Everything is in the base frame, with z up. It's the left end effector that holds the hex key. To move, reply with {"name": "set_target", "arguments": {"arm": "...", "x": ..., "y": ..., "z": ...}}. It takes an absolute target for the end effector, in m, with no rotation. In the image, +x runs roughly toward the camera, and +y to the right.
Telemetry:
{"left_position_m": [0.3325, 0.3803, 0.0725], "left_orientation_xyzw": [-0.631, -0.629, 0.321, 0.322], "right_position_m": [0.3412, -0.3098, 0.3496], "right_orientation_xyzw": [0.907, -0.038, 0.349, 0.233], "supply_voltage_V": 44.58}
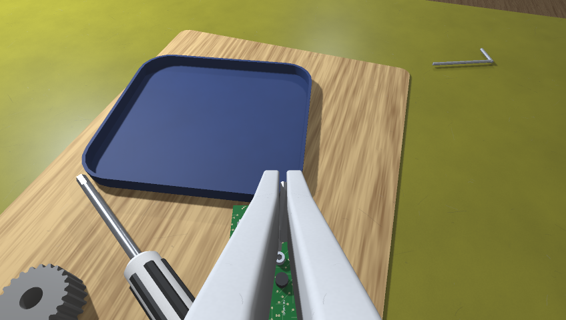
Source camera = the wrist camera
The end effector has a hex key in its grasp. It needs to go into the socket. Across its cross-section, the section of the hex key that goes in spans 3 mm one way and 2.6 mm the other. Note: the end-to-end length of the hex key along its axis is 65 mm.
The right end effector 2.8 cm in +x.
{"name": "set_target", "arguments": {"arm": "right", "x": 0.3692, "y": -0.3098, "z": 0.3496}}

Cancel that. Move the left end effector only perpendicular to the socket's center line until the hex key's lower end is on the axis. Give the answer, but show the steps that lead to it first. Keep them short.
Now at [0.3325, 0.3803, 0.0725]
Move by [0.0006, 0.0000, 0.0000]
x: 0.3325 + 0.0006 = 0.3331
y: 0.3803 + 0.0000 = 0.3803
z: 0.0725 + 0.0000 = 0.0725
Answer: {"name": "set_target", "arguments": {"arm": "left", "x": 0.3331, "y": 0.3803, "z": 0.0725}}
